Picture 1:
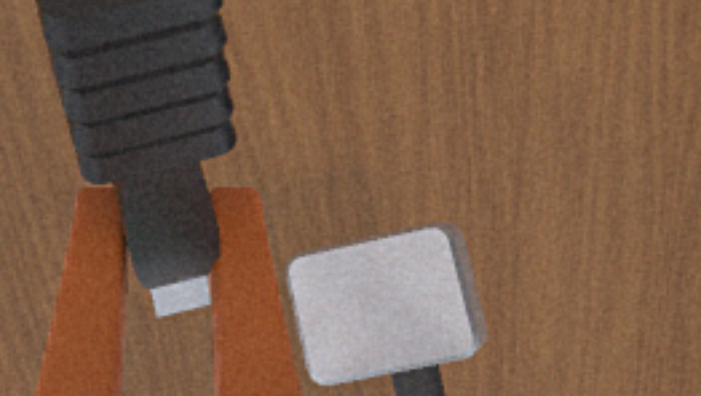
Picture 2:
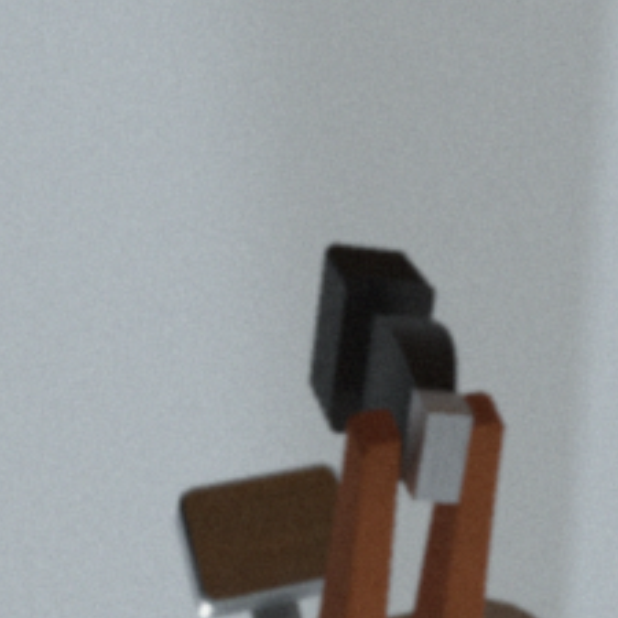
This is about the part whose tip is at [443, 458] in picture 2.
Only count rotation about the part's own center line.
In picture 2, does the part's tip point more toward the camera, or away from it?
Toward
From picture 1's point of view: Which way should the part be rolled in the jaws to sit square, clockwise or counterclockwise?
Clockwise
